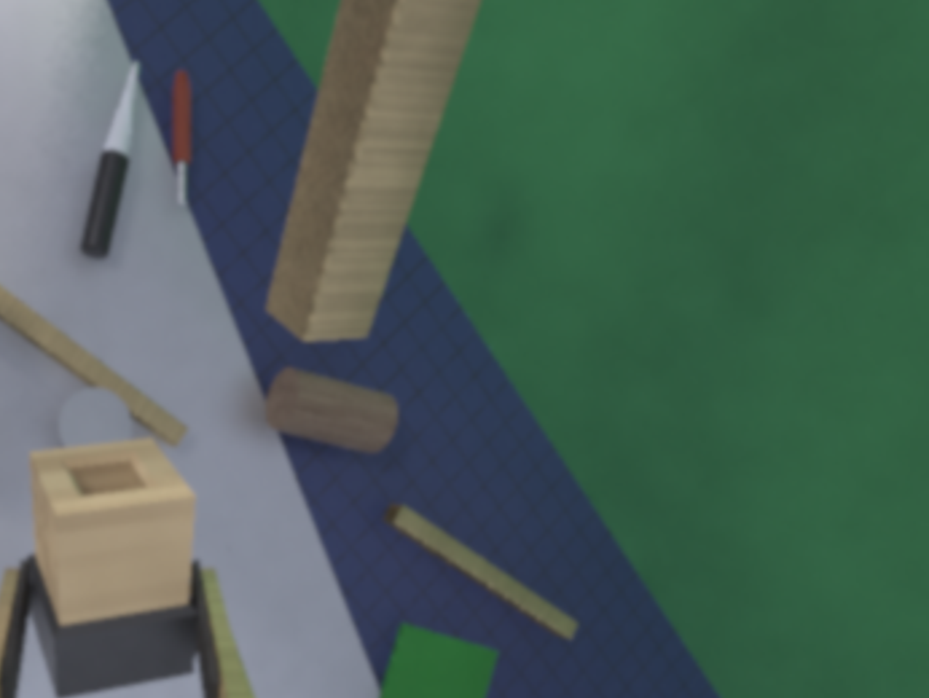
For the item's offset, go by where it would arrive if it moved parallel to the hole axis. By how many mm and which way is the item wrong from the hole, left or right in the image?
28.3 mm right
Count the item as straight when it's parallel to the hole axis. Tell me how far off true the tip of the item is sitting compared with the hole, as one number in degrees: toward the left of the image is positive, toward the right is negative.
6.7°
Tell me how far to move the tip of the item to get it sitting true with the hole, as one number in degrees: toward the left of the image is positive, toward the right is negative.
-6.7°
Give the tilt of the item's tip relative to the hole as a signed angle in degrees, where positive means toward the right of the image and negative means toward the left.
-6.7°
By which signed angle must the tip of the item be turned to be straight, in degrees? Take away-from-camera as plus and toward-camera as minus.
-6.0°
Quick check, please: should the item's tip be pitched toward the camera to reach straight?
Yes
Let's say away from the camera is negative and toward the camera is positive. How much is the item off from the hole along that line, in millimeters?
+10.1 mm
